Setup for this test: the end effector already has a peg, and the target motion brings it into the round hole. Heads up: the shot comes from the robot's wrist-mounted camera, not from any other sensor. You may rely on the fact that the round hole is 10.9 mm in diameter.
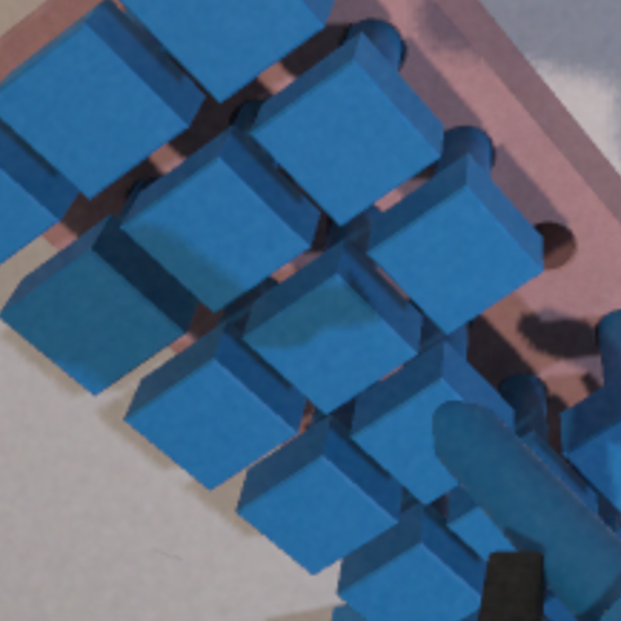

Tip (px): [449, 417]
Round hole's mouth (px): [547, 247]
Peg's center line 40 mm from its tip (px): [592, 571]
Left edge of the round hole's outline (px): [519, 247]
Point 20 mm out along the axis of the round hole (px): [549, 302]
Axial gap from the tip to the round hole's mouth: 68 mm
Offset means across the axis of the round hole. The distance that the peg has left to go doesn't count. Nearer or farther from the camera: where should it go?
farther
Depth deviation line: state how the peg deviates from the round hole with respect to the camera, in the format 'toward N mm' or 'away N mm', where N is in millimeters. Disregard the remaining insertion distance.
toward 11 mm
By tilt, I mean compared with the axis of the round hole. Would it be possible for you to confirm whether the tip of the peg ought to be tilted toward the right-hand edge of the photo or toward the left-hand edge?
It ought to be tilted toward the right-hand edge.
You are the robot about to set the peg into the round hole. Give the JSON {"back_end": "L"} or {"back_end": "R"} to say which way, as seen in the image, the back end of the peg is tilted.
{"back_end": "R"}
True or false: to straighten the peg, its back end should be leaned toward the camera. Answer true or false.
false
